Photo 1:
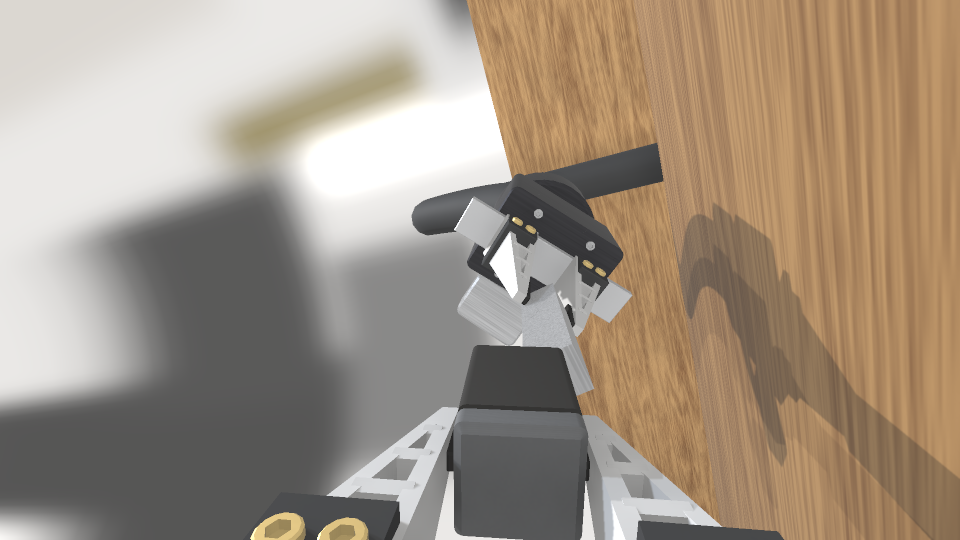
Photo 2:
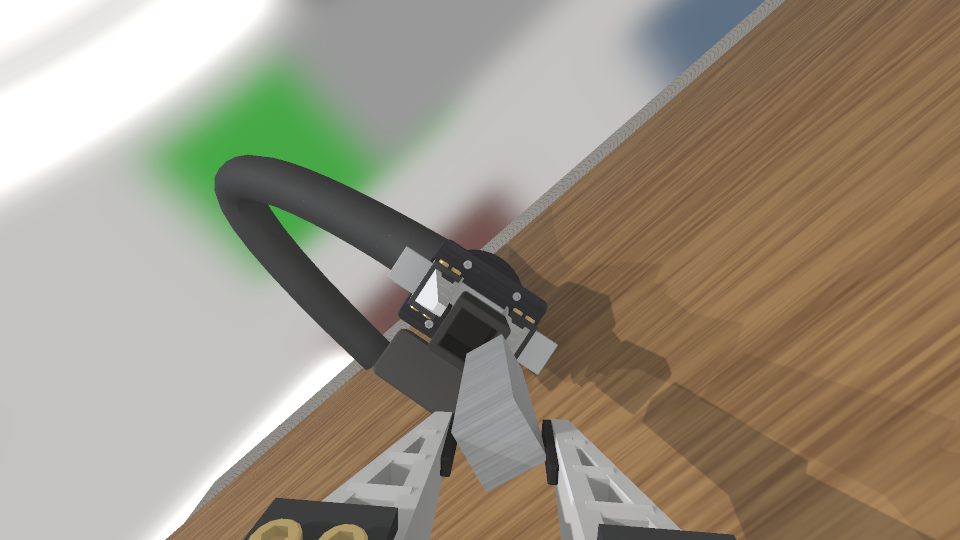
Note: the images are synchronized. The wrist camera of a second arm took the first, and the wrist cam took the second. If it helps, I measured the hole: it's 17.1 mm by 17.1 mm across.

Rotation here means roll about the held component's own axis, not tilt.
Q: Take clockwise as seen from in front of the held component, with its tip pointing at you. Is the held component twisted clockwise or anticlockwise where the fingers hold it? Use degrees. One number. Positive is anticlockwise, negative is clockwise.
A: -32

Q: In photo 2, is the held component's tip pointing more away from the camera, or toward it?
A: away
